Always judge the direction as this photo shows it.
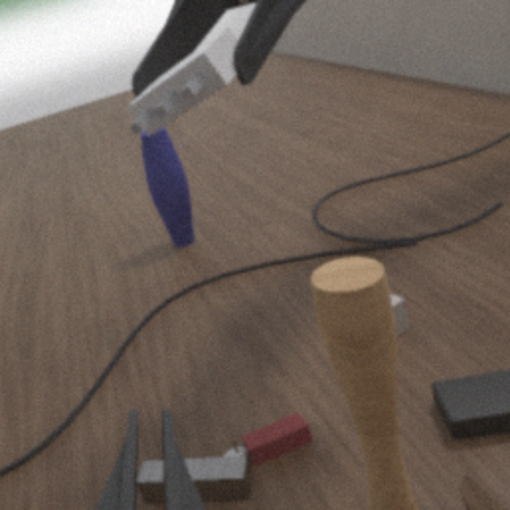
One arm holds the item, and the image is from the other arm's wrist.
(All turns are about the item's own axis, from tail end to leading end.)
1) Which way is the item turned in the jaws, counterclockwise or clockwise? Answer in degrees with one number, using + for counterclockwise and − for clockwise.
20

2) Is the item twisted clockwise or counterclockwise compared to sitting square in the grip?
Counterclockwise

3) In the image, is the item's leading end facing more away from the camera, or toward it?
Toward
